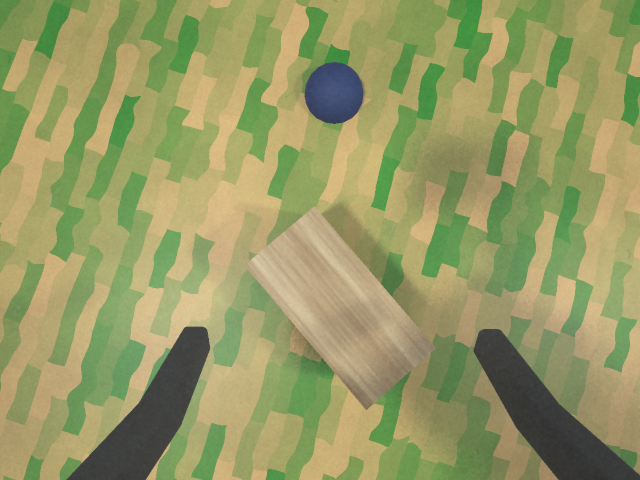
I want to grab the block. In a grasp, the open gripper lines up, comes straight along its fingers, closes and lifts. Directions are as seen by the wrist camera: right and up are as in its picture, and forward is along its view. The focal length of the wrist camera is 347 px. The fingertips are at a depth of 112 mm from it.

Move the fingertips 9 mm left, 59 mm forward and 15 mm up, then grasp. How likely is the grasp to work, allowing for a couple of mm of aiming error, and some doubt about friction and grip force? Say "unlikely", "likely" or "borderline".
borderline
